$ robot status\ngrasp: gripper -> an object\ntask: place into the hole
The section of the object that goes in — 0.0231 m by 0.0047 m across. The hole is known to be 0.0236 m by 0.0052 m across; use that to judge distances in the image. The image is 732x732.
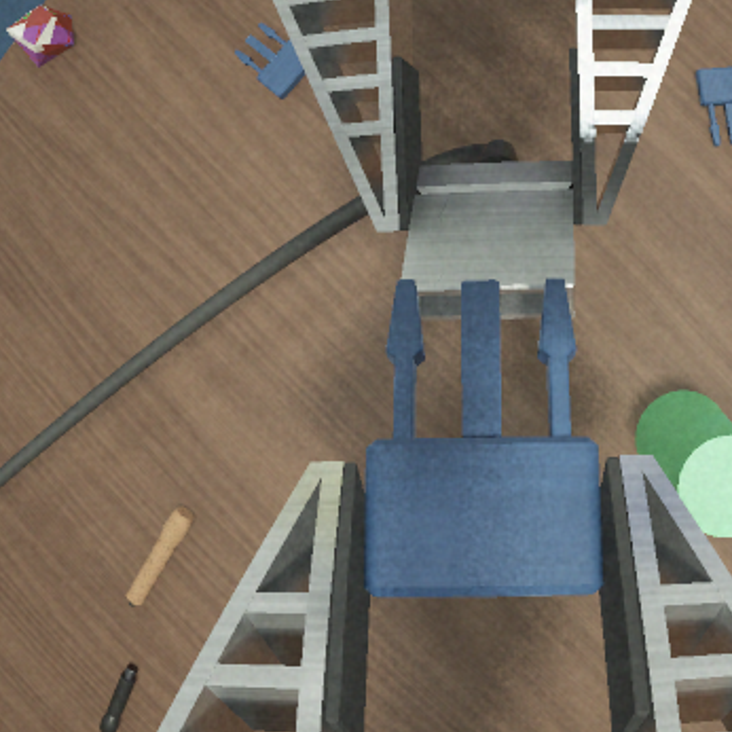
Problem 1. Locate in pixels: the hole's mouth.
(488, 304)
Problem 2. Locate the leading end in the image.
(480, 286)
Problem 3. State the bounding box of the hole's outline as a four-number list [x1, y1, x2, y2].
[410, 292, 565, 316]
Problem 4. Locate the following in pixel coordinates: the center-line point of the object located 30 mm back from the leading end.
(483, 525)
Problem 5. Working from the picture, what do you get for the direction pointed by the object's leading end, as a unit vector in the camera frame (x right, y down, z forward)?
[-0.02, -0.98, 0.22]
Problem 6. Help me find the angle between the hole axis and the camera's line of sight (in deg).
52°
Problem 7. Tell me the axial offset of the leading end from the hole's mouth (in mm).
12.3 mm
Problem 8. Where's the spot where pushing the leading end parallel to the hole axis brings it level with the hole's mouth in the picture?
(486, 217)
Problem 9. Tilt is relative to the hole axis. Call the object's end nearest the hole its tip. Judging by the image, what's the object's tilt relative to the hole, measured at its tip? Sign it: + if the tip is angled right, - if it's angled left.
-4°
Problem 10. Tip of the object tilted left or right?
Left
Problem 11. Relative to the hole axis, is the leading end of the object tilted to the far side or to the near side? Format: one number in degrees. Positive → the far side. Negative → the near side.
-15
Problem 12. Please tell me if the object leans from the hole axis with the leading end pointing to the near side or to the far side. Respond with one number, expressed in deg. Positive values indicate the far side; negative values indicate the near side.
-15
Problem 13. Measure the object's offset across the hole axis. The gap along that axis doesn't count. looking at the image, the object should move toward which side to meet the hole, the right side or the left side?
the right side
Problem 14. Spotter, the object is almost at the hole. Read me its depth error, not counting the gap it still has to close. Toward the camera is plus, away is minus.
+19.1 mm
